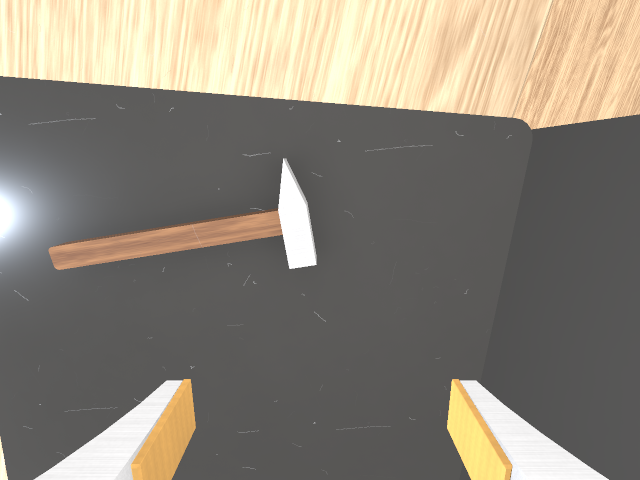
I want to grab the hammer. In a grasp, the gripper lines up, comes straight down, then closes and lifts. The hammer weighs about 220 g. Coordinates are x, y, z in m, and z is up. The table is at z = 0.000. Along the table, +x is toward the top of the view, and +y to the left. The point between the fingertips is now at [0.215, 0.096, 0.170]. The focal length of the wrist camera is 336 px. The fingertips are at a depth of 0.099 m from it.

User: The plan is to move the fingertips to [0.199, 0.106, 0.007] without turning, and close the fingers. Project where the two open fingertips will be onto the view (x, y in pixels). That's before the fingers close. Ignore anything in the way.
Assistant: [260, 273] and [357, 273]

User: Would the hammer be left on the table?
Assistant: Yes

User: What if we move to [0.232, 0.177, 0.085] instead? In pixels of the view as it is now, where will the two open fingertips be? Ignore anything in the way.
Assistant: [97, 261] and [239, 261]

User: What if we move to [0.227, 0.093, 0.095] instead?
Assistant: [253, 278] and [402, 278]
